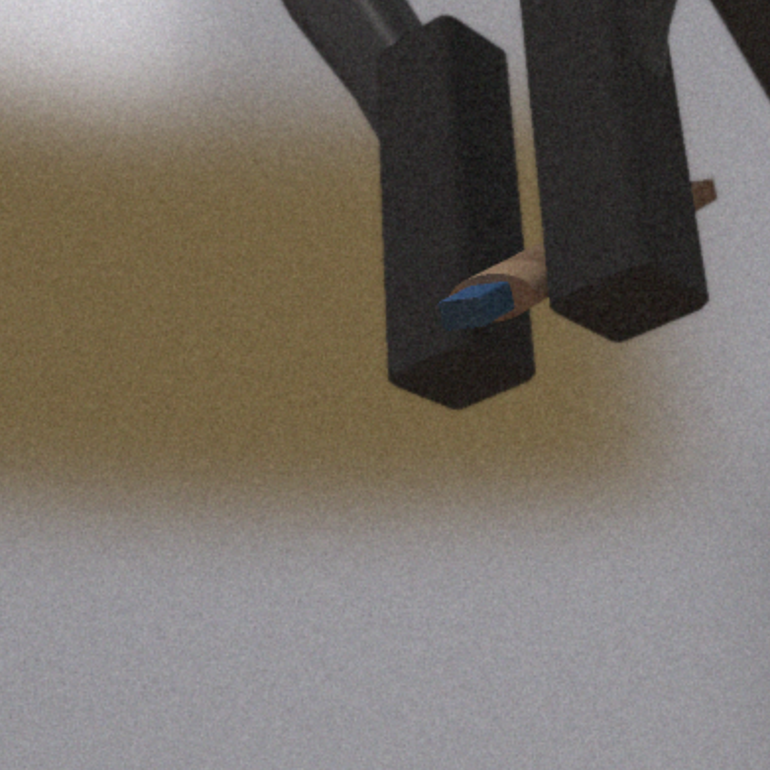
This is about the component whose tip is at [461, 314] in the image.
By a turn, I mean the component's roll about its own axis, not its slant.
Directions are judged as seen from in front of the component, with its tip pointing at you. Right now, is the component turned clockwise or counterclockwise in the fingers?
Clockwise
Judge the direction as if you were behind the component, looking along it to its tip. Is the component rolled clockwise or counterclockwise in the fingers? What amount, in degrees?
15° counterclockwise
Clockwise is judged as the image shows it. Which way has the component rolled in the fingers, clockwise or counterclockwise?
Clockwise
